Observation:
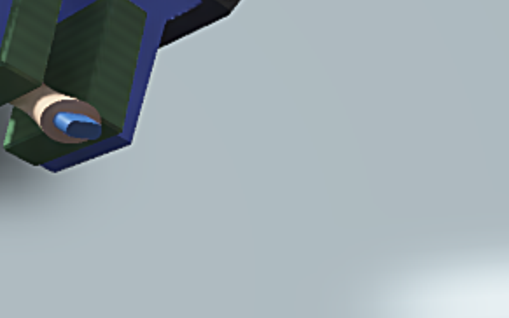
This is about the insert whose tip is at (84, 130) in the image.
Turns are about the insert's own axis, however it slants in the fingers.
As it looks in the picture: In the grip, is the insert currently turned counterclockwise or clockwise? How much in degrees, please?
Counterclockwise, 20.4 degrees
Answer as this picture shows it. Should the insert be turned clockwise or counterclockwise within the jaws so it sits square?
Clockwise
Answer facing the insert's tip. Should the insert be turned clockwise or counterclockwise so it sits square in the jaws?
Clockwise
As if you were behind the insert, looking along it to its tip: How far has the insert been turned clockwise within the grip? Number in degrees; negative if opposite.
+20.4
